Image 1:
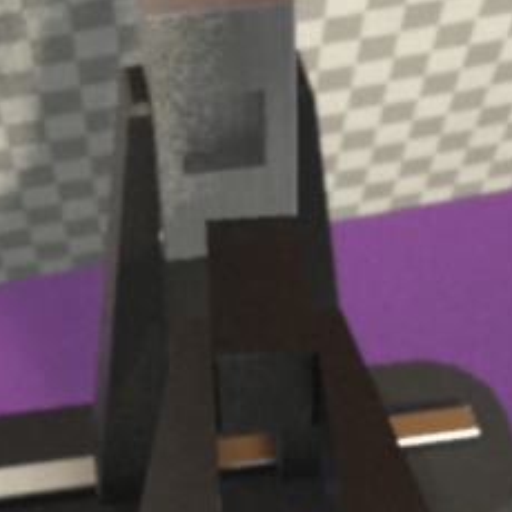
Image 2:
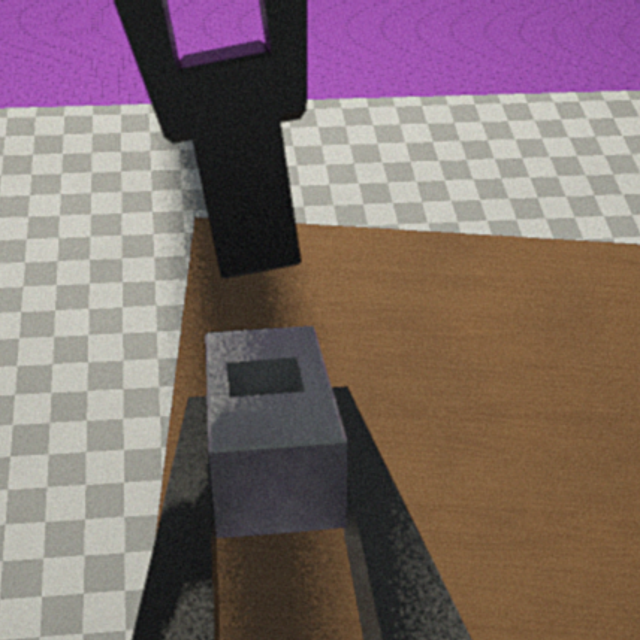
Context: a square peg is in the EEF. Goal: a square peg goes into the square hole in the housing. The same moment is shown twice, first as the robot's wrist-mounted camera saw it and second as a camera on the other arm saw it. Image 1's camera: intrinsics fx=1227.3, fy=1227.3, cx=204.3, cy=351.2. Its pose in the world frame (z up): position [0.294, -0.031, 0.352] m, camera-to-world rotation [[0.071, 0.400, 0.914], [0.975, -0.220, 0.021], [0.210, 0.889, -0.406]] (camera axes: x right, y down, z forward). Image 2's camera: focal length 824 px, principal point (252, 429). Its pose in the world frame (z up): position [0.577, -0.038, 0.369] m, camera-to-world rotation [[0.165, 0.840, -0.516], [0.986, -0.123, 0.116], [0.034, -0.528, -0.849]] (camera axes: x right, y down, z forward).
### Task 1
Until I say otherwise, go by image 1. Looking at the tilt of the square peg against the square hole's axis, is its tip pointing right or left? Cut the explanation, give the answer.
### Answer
right

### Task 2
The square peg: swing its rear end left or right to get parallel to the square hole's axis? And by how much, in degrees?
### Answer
7° right

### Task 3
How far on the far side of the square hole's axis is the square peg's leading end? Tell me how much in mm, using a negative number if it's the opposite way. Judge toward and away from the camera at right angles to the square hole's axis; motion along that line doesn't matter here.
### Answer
6.3

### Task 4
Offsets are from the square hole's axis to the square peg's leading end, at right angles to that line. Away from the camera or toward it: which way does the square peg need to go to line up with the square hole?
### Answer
toward
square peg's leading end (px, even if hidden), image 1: (251, 251)
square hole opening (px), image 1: (223, 133)
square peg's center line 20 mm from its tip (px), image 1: (259, 327)
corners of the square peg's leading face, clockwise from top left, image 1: (209, 220), (291, 215), (291, 281), (213, 286)
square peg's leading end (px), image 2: (259, 259)
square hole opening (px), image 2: (264, 376)
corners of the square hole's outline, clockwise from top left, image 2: (226, 362), (297, 357), (304, 391), (228, 397)
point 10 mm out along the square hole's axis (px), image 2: (261, 333)
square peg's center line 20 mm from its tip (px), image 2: (239, 149)
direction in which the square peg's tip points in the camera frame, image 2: [0.17, 0.83, 0.54]
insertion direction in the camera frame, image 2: [0.05, 0.84, 0.53]
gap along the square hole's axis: 28.2 mm
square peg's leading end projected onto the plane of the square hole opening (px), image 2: (266, 391)
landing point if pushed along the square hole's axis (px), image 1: (224, 164)

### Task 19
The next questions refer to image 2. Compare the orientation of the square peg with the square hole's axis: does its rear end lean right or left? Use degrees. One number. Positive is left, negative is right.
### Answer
7

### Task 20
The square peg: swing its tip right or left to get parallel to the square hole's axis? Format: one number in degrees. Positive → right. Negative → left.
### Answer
-7
